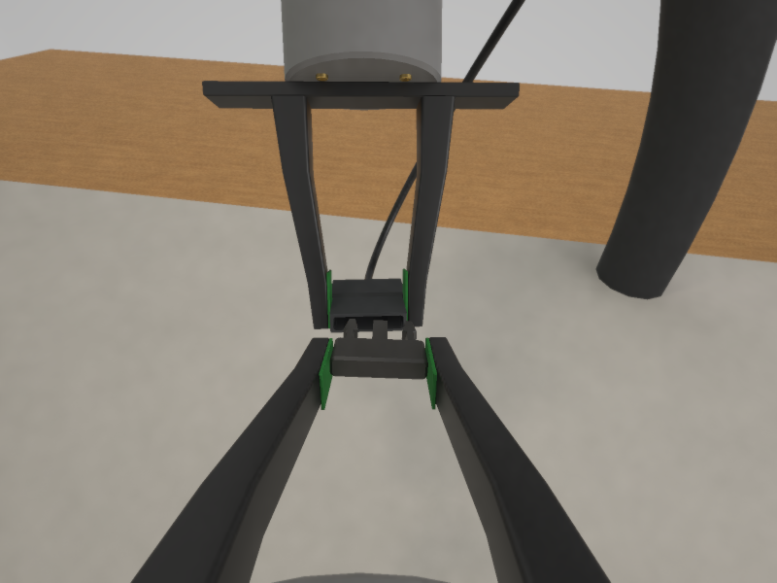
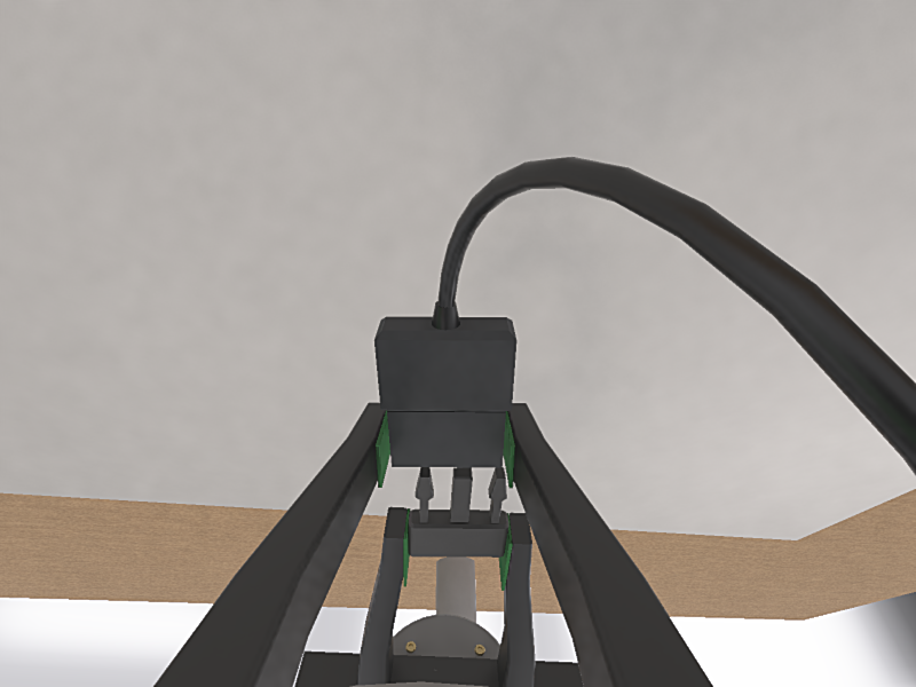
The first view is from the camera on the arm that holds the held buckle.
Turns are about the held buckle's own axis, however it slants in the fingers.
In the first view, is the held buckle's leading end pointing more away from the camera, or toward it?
away
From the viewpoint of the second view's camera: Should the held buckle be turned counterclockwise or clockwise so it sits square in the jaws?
clockwise
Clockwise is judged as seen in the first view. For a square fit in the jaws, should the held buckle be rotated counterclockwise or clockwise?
counterclockwise
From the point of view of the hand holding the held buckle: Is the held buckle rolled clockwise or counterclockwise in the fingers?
clockwise
